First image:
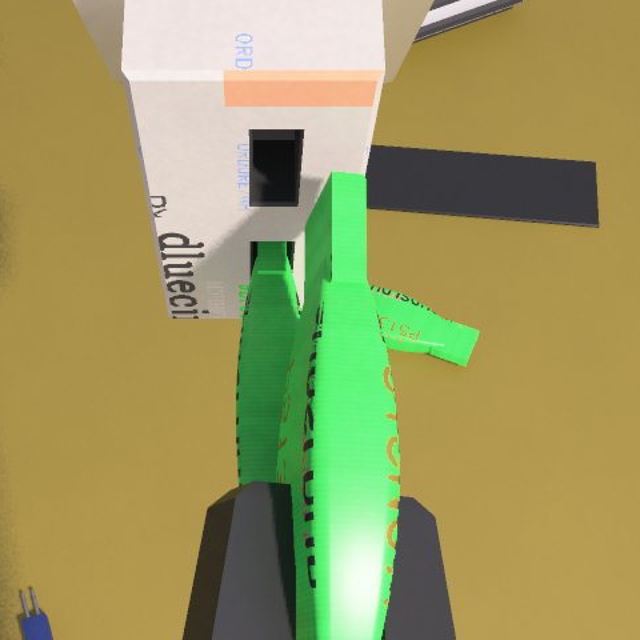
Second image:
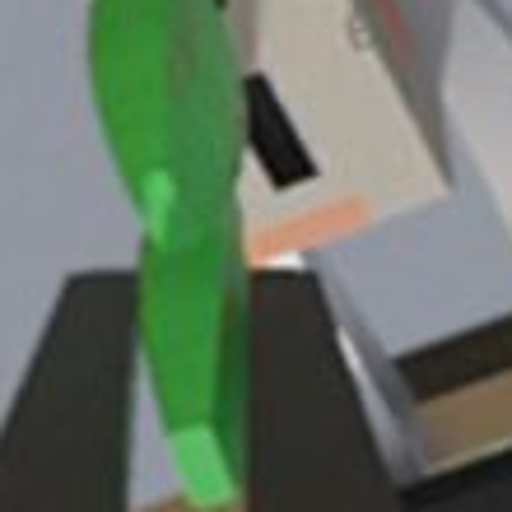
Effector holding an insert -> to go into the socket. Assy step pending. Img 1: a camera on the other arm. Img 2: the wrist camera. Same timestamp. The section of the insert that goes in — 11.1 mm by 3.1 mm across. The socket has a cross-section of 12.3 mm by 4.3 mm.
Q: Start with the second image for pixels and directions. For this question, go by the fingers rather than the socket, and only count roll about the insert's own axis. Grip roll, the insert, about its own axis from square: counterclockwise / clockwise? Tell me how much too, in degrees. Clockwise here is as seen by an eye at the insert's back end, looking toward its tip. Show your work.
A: Across its tip, its midline runs from (195, 167) to (226, 159)
Square in the fingers, that would run from (194, 163) to (227, 163)
So it's rolled about 15° counterclockwise
So: counterclockwise, 15°
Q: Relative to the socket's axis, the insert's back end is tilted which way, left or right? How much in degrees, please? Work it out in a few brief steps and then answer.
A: Tip at (211, 163)
30 mm back along its center line: (204, 348)
If it were straight, that would be at (210, 370)
The difference has a component of 4.9 px left
At about 12.43 px/mm, that's 4.9 / 12.43 = 0.4 mm
Its back end leans asin(0.4 / 30) = 1° that way, so its tip points right
So: left, 1°
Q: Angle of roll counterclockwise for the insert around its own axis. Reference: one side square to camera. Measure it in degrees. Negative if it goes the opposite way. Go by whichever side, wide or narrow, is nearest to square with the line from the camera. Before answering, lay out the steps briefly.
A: Across its tip, its midline runs from (195, 167) to (226, 159)
Square to the camera, that would run from (194, 162) to (227, 163)
So it's rolled about 18° counterclockwise
So: 18
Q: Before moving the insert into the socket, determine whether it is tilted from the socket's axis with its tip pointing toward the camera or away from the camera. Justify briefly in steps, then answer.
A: Tip at (211, 163)
30 mm back along its center line: (204, 348)
If it were straight, that would be at (210, 370)
The difference has a component of 21.9 px toward the camera
At about 9.72 px/mm, that's 21.9 / 9.72 = 2.3 mm
Its back end leans asin(2.3 / 30) = 4° that way, so its tip points away from the camera
So: away
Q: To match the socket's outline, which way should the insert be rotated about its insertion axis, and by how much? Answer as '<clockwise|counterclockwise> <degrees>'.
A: counterclockwise 10
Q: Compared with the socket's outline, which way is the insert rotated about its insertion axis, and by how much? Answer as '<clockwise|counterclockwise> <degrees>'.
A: clockwise 10
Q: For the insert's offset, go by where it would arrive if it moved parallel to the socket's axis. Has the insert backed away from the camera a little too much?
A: Yes
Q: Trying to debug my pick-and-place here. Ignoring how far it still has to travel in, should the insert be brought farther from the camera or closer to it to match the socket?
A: Closer
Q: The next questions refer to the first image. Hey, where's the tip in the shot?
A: (333, 199)
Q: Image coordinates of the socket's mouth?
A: (275, 170)
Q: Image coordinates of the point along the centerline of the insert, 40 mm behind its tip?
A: (333, 633)
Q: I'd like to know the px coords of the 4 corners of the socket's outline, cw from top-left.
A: (252, 131), (300, 131), (295, 204), (252, 204)
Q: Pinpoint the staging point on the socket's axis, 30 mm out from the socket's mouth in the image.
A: (277, 477)
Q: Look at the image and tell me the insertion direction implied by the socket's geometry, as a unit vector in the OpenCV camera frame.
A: [0.00, -0.95, 0.32]
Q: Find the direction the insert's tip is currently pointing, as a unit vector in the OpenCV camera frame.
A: [0.02, -0.97, 0.24]
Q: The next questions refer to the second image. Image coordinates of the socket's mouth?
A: (269, 132)
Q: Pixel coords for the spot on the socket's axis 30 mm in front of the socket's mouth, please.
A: (276, 335)
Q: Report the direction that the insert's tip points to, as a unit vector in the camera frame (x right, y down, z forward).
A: [-0.01, -0.52, 0.85]
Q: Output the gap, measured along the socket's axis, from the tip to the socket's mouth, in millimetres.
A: 2.6 mm
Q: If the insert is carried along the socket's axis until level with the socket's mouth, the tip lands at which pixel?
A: (211, 147)
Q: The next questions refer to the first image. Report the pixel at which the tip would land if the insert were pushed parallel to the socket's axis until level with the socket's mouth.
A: (332, 175)
